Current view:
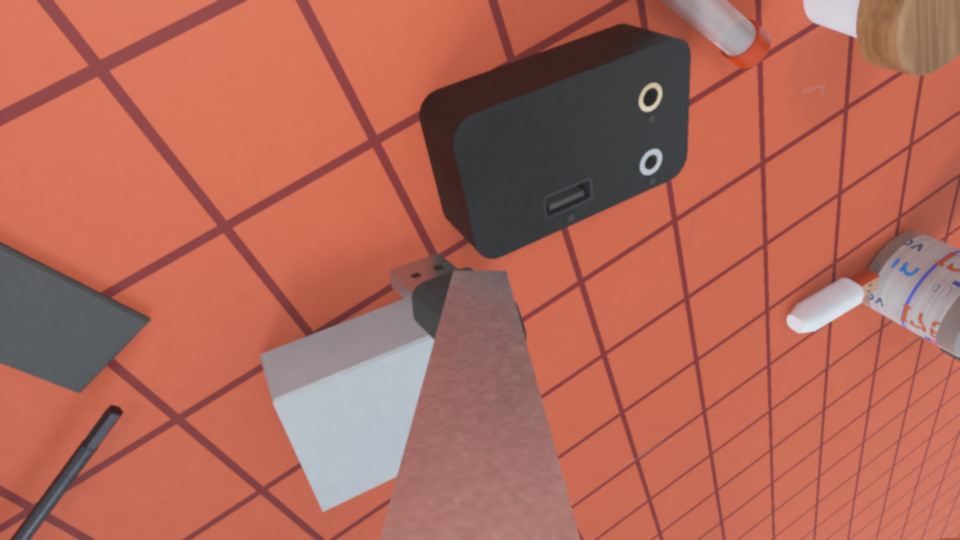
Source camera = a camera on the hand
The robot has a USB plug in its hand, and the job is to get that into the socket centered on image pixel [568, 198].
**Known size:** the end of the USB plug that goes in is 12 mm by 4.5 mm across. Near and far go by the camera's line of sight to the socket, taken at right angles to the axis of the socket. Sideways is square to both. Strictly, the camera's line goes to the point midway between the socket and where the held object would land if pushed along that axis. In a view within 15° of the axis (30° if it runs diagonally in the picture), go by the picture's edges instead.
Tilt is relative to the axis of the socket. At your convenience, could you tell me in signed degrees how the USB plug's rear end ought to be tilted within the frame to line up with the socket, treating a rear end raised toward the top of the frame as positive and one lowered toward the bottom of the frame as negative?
-7°
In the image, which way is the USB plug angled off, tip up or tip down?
Tip down
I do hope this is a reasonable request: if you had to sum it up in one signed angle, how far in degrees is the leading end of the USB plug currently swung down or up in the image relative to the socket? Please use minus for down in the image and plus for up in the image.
-7°
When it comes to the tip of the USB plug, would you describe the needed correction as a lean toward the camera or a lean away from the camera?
Away
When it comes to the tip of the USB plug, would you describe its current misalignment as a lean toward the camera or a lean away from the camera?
Toward
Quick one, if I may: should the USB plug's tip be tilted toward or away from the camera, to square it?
Away
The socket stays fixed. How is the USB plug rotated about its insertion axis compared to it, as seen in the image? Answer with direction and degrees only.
clockwise 11 degrees
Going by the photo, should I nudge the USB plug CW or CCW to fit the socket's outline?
Nudge it 11° CCW.
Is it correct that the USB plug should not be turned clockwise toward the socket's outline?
Yes
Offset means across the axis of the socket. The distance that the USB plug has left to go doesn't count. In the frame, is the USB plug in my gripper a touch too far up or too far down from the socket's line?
down
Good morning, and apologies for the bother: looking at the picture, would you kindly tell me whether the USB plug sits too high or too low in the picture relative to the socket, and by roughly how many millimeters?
Too low, by 35.5 mm
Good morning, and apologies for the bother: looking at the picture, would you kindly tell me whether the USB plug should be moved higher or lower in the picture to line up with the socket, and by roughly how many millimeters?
Higher, by 35.5 mm
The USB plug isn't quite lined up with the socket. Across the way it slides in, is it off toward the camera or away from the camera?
toward
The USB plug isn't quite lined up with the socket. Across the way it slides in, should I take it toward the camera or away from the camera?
away
